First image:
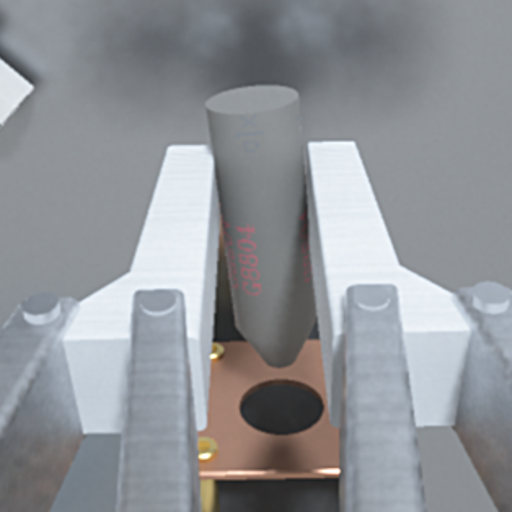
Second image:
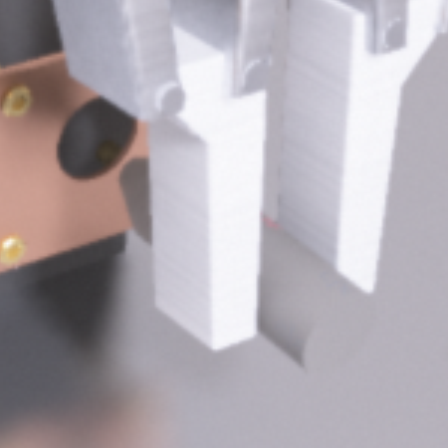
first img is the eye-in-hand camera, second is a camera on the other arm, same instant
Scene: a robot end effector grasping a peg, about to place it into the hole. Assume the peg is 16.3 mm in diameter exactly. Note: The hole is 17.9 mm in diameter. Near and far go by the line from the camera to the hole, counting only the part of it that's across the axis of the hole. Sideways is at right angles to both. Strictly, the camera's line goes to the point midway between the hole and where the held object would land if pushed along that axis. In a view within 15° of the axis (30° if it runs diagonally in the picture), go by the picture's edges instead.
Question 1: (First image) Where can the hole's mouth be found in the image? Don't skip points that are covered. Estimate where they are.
[281, 405]
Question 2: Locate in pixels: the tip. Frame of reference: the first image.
[280, 358]
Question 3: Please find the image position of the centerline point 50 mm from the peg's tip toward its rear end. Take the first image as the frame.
[254, 126]
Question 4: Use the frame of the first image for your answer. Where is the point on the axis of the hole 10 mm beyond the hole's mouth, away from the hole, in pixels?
[280, 366]
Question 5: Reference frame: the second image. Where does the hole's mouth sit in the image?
[97, 137]
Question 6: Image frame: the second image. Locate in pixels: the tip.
[133, 172]
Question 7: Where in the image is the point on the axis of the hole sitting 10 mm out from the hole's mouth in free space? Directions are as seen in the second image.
[127, 164]
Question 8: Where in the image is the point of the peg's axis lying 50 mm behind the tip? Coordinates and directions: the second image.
[319, 318]
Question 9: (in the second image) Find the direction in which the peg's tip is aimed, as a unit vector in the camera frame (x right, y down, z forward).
[-0.62, -0.58, 0.53]
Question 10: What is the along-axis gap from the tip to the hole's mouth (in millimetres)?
11.7 mm
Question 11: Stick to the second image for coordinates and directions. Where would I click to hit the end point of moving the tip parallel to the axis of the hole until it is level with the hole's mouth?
[97, 140]
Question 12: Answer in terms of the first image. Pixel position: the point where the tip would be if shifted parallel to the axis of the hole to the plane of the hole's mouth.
[281, 403]
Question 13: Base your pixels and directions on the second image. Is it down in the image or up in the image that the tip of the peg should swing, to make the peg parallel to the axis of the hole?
Up
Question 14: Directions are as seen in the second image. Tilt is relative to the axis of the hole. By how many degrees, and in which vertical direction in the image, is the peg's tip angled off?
3° down
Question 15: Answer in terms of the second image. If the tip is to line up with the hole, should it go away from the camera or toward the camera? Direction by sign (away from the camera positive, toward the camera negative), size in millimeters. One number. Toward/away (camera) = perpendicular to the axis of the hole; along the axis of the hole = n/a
-0.5
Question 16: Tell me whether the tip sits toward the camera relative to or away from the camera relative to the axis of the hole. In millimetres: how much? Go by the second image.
Away, 0.5 mm
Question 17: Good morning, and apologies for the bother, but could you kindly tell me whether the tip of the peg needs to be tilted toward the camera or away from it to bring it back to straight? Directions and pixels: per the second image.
Away
